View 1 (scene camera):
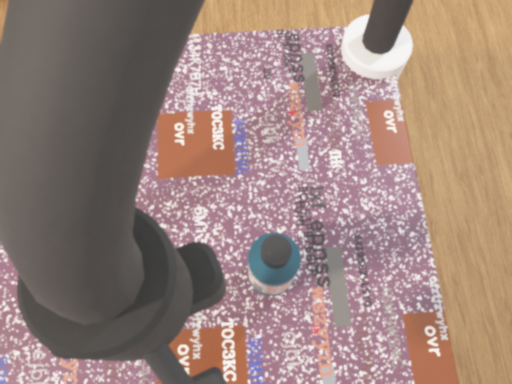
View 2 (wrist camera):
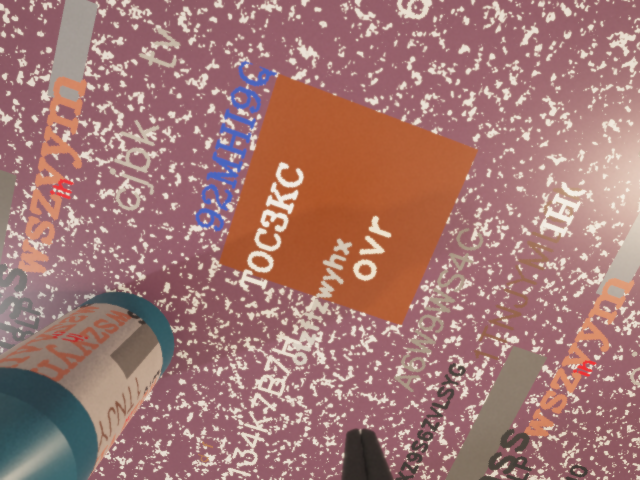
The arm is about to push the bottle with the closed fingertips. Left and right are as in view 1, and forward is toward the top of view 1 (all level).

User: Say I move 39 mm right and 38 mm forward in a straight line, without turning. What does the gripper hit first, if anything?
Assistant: Nothing
